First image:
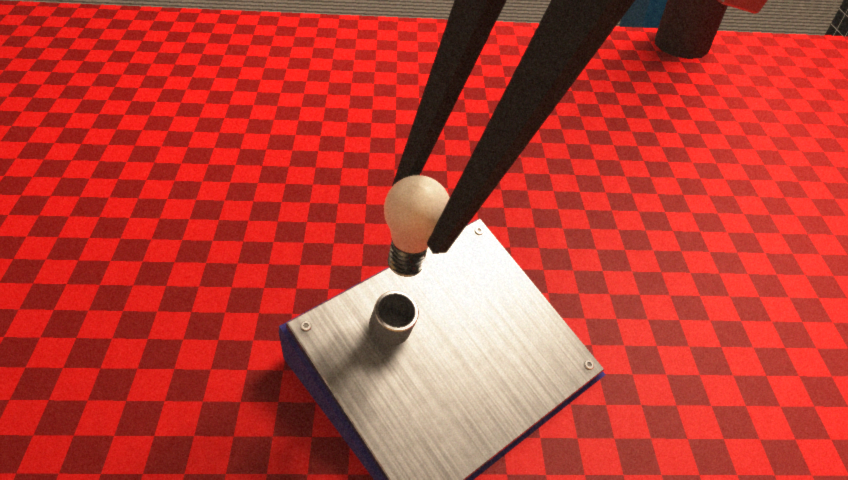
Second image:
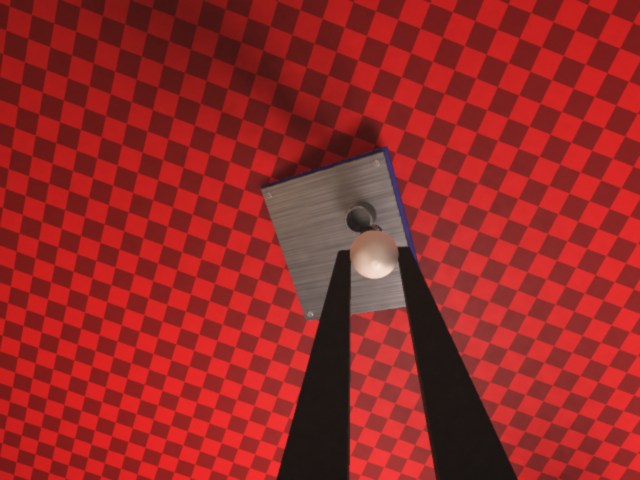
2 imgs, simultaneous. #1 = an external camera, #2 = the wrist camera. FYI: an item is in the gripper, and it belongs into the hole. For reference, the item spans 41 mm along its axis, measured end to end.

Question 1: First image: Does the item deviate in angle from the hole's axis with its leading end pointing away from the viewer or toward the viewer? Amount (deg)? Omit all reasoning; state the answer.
10° toward
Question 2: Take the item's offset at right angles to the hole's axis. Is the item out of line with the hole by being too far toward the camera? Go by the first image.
No
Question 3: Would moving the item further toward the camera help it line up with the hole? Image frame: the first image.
Yes
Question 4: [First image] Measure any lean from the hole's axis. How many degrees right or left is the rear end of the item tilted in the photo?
6° left.
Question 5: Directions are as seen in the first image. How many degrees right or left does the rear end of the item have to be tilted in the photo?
6° right.
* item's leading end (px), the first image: (405, 264)
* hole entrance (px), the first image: (397, 310)
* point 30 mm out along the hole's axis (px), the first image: (412, 273)
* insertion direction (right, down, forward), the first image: [-0.22, 0.51, 0.83]
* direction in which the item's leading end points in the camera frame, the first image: [-0.17, 0.68, 0.72]
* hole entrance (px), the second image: (358, 220)
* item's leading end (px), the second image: (372, 235)
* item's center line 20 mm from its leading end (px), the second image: (373, 247)
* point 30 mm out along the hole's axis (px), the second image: (346, 234)
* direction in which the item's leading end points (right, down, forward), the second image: [0.10, -0.33, 0.94]
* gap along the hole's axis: 15.5 mm
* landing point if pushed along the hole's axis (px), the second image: (376, 228)
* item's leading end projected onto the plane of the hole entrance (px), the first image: (397, 282)
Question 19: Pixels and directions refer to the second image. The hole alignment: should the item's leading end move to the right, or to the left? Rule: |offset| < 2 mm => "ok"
left
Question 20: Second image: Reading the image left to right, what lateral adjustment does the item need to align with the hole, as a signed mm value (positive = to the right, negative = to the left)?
-11.4 mm
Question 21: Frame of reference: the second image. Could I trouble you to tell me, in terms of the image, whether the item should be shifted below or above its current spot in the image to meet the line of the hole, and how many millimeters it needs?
Above, 3.8 mm
